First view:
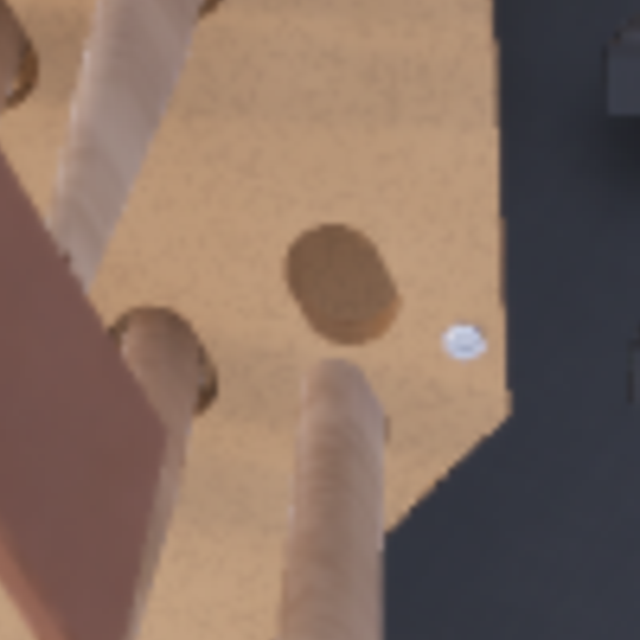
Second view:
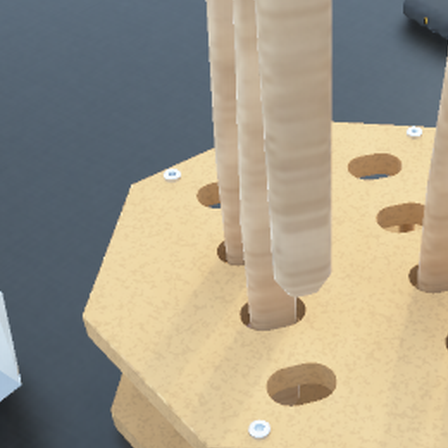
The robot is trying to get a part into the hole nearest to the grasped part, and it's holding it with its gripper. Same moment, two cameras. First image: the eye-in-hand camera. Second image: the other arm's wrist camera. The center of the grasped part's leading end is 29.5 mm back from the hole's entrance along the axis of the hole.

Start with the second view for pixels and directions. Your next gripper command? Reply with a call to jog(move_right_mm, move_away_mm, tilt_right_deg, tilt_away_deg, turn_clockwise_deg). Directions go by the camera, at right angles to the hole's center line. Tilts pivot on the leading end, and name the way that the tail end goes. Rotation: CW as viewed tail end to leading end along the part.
jog(-1.0, 1.5, 0, 0, 0)
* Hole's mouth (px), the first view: (341, 285)
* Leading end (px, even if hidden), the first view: (345, 388)
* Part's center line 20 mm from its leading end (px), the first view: (339, 477)
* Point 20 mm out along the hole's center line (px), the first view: (335, 359)
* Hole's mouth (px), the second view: (301, 383)
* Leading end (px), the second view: (303, 288)
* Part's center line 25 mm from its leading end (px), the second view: (299, 179)
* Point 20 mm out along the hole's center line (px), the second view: (299, 318)
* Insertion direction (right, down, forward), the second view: [-0.02, 0.64, 0.76]
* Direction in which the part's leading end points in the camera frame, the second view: [-0.02, 0.64, 0.77]
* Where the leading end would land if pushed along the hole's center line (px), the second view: (306, 389)
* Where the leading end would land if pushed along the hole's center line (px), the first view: (353, 276)
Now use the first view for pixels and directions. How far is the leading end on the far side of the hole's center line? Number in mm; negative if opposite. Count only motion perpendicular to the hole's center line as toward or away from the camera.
-1.3
